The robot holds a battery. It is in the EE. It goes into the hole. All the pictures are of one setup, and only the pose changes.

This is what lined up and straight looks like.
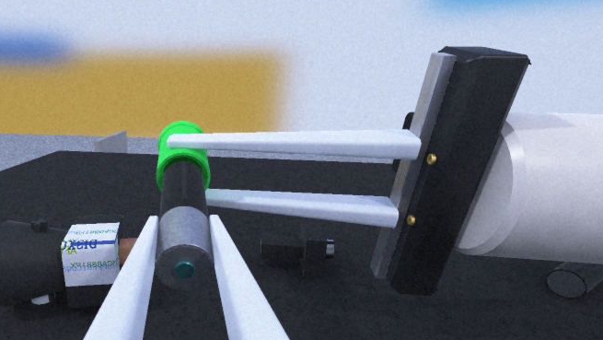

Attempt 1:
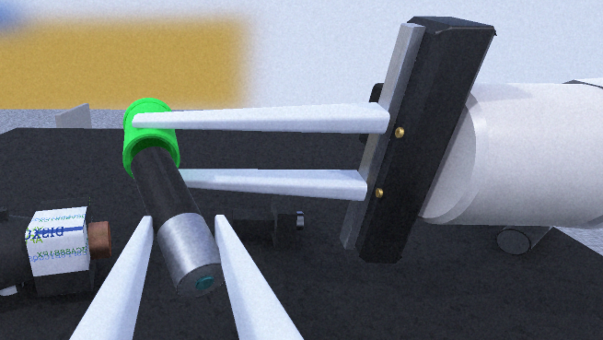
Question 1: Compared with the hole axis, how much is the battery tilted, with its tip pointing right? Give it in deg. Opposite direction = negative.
-14

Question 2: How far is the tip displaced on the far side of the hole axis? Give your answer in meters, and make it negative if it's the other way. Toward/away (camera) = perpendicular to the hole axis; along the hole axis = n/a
0.0003

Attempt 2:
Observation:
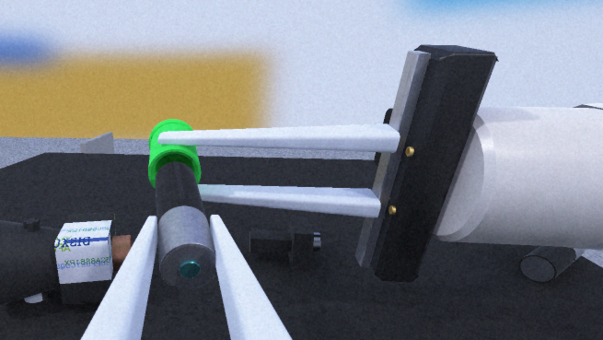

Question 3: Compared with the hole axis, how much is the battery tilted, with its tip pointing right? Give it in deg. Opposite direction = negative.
-3

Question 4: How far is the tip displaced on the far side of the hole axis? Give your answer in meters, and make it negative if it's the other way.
-0.0003

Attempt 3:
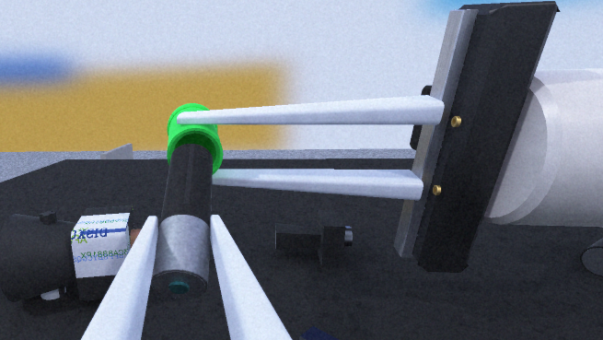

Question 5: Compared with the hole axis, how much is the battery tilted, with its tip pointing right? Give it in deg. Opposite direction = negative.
7

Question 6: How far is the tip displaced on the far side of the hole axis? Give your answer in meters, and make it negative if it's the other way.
0.0008

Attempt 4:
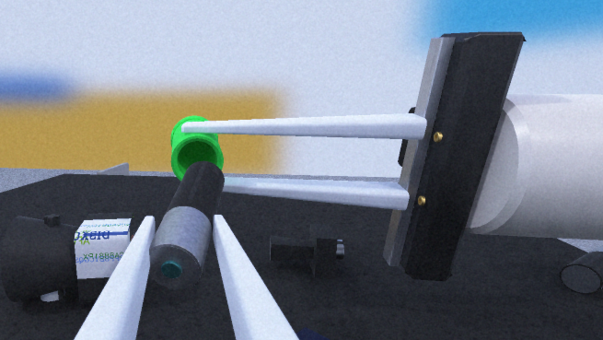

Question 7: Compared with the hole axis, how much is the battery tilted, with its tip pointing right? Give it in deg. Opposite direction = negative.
14

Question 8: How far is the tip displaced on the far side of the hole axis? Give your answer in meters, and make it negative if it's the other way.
0.0064

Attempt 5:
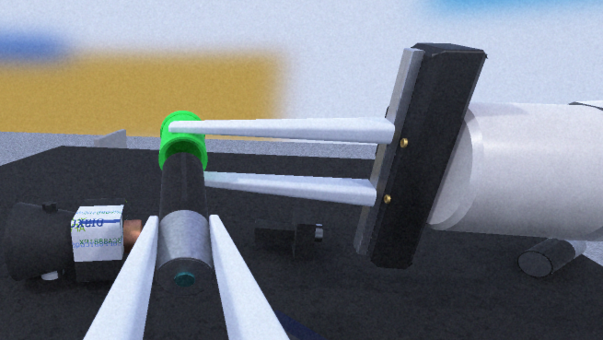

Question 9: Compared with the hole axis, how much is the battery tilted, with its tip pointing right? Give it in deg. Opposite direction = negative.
0

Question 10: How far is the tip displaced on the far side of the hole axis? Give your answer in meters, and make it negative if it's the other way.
-0.0057
